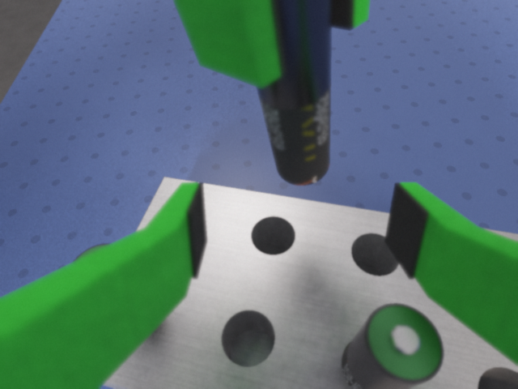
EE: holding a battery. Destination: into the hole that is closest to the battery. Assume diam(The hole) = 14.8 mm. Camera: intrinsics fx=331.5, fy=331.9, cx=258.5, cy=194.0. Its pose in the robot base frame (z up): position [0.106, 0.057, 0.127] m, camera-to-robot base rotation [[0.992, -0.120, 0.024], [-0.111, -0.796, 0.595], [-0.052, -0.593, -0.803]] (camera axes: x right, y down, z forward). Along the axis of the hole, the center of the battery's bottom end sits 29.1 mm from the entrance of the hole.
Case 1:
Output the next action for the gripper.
Tilt the battery's top 7° right and 9° away from the camera, pivoting on its bottom. Move the battery 8.2 mm left and 5.8 mm towards the camera. Then guide it straight in.
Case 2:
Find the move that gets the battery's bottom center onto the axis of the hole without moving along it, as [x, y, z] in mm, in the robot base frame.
[-9.1, -4.2, 0.0]
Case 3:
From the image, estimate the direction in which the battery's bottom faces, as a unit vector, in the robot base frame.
[0.14, 0.12, -0.98]
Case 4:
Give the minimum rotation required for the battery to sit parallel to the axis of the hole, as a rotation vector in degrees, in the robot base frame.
[-7, 8, 0]
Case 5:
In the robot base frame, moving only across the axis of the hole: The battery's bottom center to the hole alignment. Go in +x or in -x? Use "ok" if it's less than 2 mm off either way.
-x
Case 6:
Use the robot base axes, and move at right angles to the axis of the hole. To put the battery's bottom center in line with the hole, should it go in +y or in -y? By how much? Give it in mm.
4.2 mm -y
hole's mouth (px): (273, 234)
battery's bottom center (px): (302, 163)
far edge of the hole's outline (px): (274, 216)
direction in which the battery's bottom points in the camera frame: [0.18, 0.47, 0.87]
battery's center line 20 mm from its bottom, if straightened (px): (307, 102)
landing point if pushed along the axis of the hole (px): (298, 220)
